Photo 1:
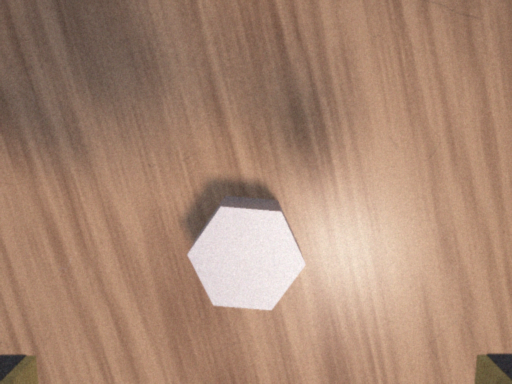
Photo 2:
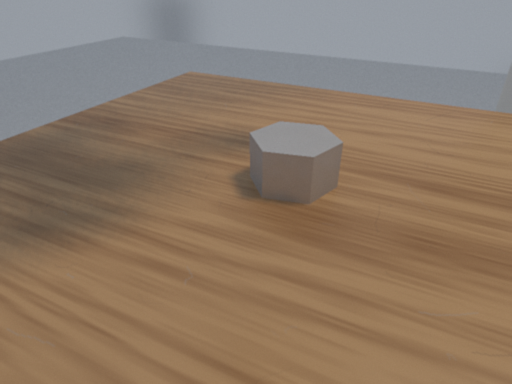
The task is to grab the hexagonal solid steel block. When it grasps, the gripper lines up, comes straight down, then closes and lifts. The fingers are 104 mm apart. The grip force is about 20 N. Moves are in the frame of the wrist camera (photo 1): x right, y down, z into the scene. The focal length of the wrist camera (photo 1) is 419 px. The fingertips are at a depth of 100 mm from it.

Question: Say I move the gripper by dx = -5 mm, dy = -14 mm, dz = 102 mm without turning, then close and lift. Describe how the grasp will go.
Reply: It's held firmly, and lifts cleanly.

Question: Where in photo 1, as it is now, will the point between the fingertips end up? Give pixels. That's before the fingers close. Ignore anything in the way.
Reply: [245, 256]

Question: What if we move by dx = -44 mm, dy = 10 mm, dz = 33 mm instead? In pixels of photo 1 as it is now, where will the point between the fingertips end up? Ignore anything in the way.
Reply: [117, 363]
